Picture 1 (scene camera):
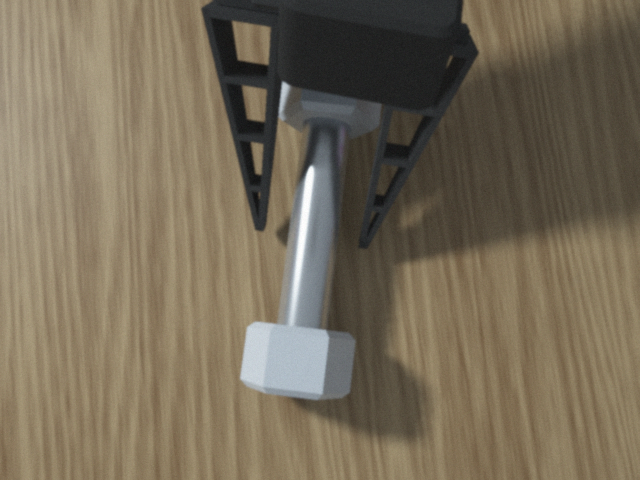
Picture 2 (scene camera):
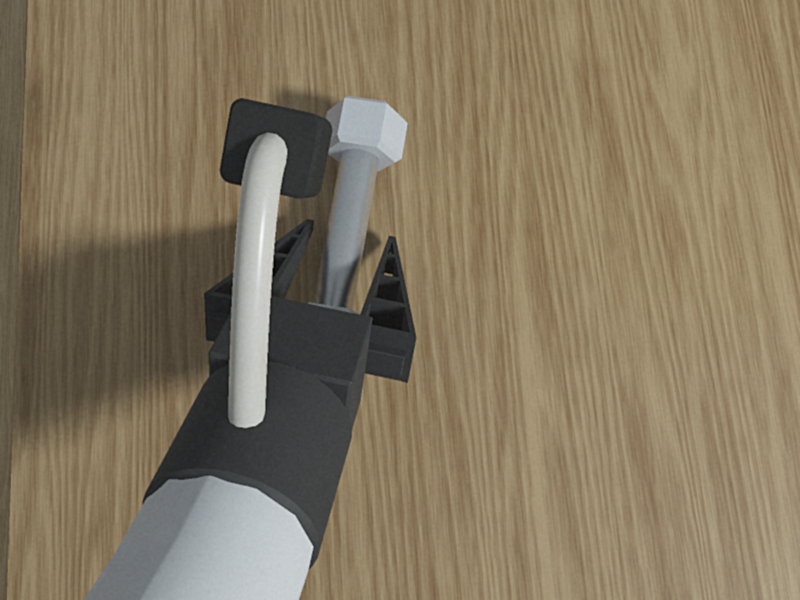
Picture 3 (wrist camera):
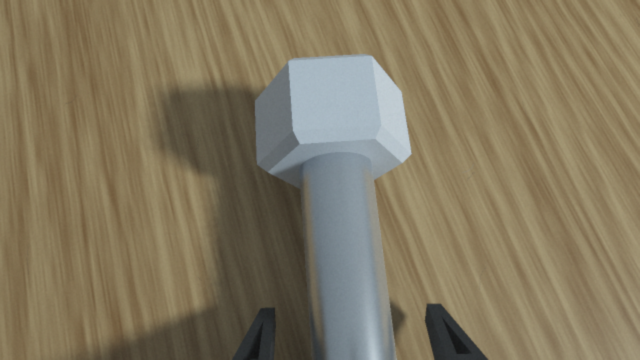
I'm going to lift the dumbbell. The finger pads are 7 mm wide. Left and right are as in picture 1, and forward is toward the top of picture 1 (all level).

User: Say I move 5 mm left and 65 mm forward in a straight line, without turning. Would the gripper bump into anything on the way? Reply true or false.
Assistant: true
